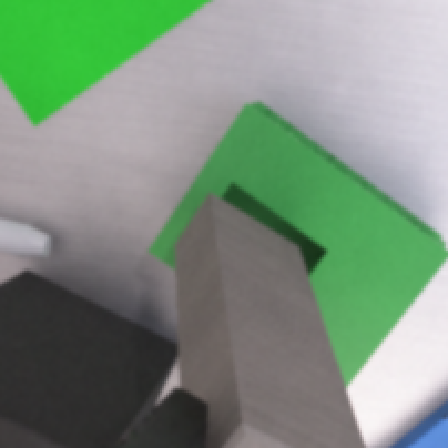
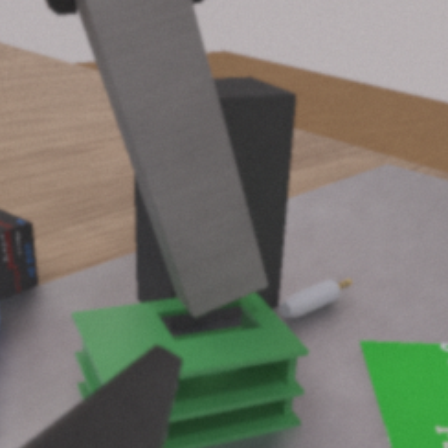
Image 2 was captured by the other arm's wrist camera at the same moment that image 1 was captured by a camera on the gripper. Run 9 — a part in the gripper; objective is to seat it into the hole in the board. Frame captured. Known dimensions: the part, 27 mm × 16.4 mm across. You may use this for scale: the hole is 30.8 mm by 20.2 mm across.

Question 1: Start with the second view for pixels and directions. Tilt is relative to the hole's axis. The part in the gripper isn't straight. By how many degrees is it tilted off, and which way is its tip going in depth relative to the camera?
3°, tip away from the camera
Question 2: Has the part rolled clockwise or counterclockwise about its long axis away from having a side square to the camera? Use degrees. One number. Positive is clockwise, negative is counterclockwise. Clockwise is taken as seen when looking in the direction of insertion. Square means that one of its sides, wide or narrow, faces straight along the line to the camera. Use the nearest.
-14
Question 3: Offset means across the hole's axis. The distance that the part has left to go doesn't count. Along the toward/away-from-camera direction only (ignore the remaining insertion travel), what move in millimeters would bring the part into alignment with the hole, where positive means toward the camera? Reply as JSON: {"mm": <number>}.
{"mm": 2.7}
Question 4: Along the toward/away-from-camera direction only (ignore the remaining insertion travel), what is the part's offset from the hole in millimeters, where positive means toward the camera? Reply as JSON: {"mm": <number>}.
{"mm": -2.7}
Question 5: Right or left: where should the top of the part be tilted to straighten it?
right
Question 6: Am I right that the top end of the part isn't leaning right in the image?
Yes
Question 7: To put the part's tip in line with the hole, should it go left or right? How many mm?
Left, 4.5 mm
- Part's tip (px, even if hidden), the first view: [236, 243]
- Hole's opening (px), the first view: [258, 247]
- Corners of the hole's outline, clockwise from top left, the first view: [232, 181], [328, 250], [284, 310], [189, 244]
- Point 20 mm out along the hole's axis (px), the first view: [249, 261]
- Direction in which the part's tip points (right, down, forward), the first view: [-0.13, -0.50, 0.86]
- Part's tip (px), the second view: [223, 295]
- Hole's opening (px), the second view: [209, 319]
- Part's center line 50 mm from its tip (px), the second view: [179, 153]
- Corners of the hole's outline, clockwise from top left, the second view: [156, 312], [240, 301], [262, 327], [174, 341]
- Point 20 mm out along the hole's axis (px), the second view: [210, 265]
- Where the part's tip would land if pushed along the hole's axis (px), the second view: [222, 316]
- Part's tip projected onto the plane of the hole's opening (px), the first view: [241, 238]
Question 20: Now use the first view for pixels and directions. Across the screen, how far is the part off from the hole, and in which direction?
4.7 mm to the left
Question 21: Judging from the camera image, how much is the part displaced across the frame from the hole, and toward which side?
4.7 mm toward the left
